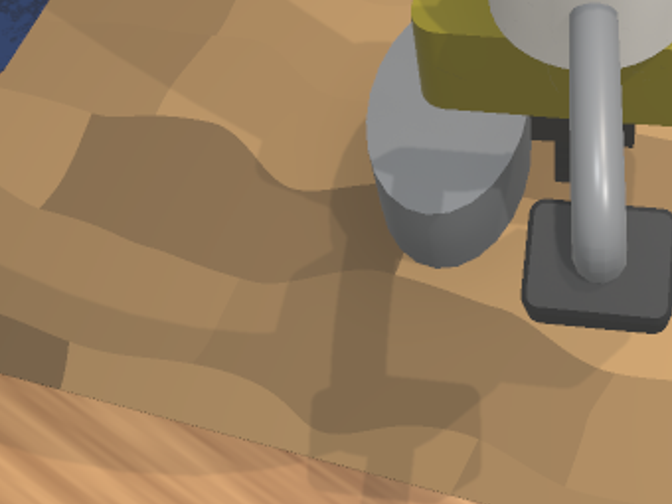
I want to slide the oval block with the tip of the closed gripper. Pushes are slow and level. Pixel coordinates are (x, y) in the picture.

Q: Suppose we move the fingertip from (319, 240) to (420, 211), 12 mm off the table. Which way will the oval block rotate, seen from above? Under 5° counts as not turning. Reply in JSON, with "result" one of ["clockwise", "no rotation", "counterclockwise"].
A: {"result": "counterclockwise"}
